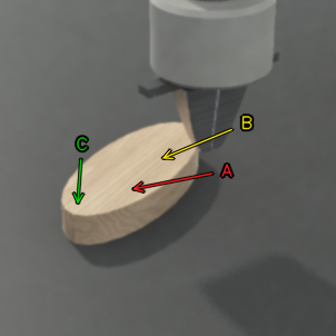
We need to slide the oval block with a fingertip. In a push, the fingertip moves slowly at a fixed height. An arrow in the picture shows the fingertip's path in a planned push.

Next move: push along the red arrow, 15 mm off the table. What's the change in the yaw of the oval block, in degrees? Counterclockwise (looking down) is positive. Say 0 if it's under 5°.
-22
